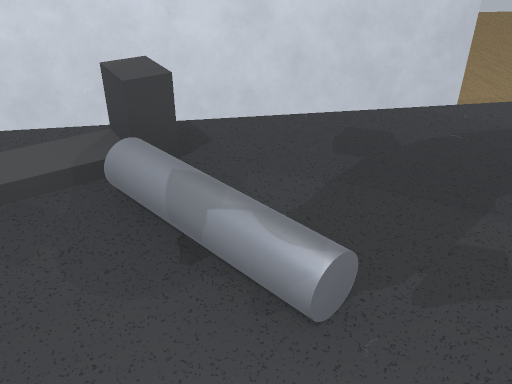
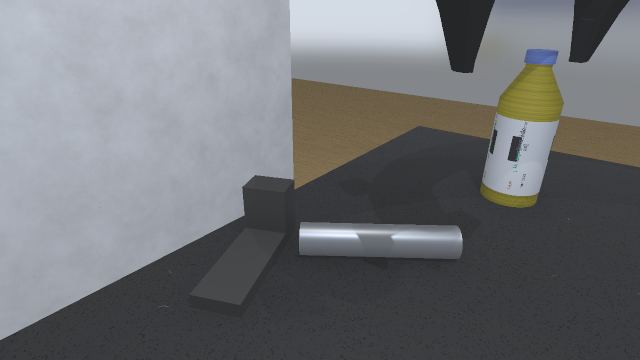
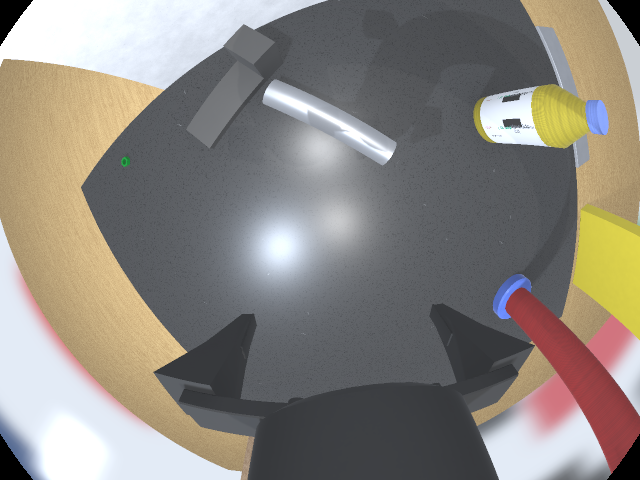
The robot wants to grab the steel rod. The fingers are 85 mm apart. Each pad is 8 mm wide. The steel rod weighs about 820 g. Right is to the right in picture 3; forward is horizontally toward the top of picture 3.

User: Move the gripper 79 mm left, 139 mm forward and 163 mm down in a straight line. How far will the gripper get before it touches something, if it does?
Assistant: About 215 mm
